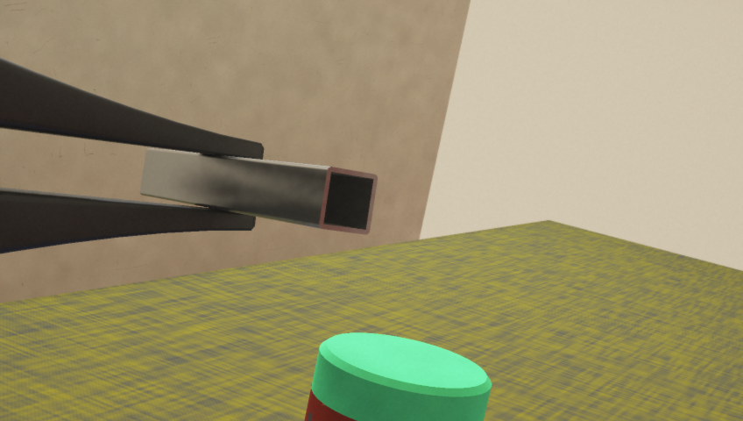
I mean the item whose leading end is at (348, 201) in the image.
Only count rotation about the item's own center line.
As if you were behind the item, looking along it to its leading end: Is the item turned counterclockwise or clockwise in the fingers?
counterclockwise
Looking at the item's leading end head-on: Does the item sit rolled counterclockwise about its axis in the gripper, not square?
no
